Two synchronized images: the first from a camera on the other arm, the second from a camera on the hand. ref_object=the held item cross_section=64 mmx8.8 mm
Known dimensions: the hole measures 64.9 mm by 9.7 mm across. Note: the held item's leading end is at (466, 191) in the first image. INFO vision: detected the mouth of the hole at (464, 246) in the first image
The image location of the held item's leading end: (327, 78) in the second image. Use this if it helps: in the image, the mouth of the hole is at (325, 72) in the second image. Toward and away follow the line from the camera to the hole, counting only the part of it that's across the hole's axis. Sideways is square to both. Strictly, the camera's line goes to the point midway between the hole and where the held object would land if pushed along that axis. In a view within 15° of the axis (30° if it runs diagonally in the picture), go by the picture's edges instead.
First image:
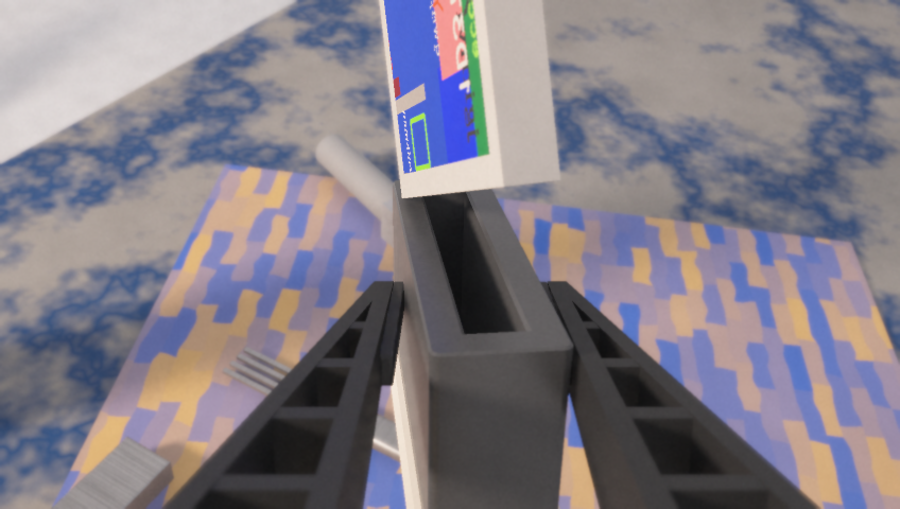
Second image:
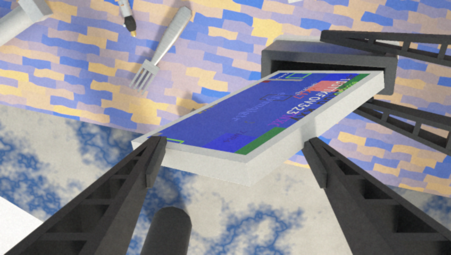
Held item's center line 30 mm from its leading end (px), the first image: (447, 22)
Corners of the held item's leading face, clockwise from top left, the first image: (402, 198), (441, 194), (560, 180), (503, 187)
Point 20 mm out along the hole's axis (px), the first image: (467, 143)
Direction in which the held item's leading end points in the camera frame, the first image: [0.11, 0.99, 0.07]
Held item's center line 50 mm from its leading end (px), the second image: (275, 107)
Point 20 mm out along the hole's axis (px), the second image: (320, 80)
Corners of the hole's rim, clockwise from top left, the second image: (270, 60), (385, 67), (383, 84), (270, 75)
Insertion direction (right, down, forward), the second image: [0.34, -0.35, 0.87]
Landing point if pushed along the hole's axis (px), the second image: (329, 73)
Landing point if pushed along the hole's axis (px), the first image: (464, 252)
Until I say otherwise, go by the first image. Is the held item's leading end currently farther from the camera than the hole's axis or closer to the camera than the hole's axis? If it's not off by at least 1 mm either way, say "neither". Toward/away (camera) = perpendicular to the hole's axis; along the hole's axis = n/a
Closer
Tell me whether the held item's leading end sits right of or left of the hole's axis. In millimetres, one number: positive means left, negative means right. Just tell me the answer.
0.0
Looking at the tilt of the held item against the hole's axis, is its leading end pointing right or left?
Right
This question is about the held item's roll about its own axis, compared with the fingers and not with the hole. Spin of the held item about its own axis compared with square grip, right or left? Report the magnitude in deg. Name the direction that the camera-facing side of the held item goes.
Right, 14 degrees
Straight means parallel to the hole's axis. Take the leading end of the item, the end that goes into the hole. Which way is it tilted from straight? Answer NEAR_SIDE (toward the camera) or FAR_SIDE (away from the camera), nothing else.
NEAR_SIDE
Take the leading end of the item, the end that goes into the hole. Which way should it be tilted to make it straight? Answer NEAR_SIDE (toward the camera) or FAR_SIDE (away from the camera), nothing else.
FAR_SIDE
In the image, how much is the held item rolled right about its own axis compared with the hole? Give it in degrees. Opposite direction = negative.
10
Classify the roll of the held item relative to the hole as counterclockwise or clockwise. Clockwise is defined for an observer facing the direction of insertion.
Counterclockwise
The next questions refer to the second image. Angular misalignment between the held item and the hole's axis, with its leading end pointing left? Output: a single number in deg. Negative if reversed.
-17
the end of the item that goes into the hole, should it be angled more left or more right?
left
